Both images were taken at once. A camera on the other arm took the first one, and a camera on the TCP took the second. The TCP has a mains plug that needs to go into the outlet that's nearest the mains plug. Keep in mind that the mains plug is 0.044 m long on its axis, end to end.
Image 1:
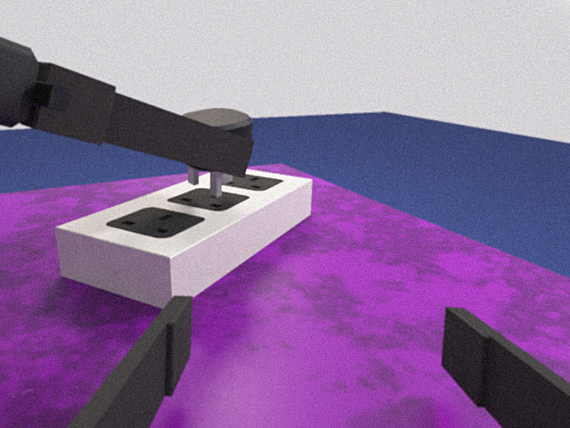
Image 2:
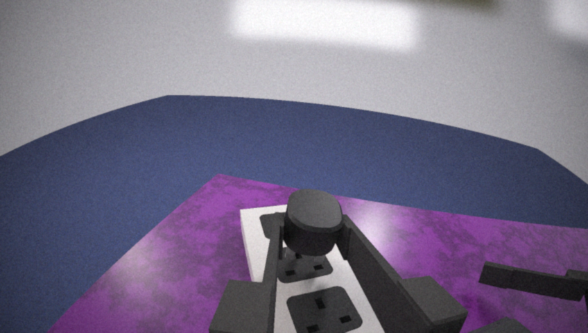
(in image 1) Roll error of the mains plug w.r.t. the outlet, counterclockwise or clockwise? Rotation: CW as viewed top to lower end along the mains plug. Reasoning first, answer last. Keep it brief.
Across its lower end, its midline runs from [201, 190] to [230, 180]
Matched to the outlet, that would run from [205, 191] to [226, 179]
So it's rolled about 16° clockwise
=> Clockwise
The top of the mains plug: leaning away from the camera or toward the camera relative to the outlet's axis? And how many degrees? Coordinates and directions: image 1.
Toward, 9°
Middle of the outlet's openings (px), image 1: [209, 198]
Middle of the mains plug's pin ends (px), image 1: [216, 185]
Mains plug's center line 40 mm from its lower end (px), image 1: [215, 123]
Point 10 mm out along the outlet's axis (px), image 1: [208, 183]
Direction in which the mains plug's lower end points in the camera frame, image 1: [-0.06, 0.89, 0.45]
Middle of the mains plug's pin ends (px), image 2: [303, 249]
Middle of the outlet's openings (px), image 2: [300, 261]
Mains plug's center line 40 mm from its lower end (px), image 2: [315, 211]
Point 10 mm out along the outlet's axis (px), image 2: [301, 252]
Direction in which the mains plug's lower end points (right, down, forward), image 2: [-0.17, 0.85, 0.49]
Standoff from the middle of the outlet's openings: 8.1 mm
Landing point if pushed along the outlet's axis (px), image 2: [302, 257]
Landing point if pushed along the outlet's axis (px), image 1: [216, 197]
